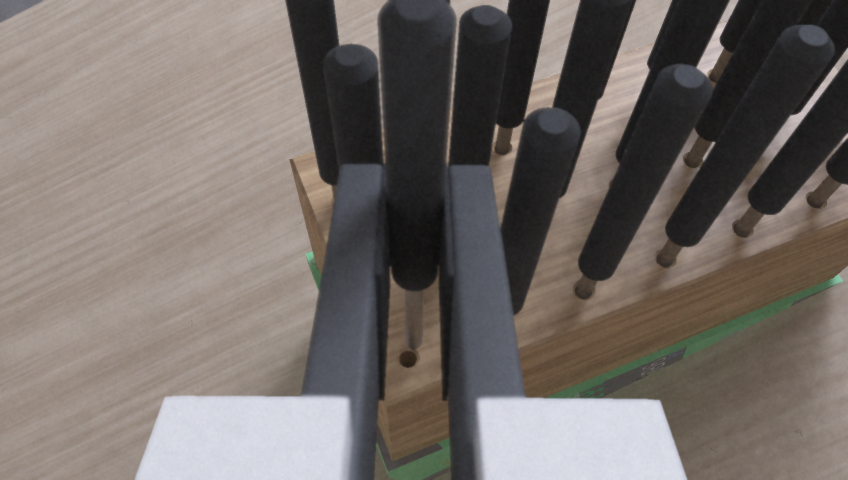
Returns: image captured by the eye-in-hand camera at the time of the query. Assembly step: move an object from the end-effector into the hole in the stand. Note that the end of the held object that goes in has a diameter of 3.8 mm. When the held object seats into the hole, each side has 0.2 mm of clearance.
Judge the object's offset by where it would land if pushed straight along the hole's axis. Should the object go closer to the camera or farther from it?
Closer
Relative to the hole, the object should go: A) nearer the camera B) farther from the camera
A
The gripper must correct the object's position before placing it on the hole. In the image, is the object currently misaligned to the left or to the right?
To the right
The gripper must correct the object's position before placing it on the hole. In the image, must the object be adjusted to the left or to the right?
To the left
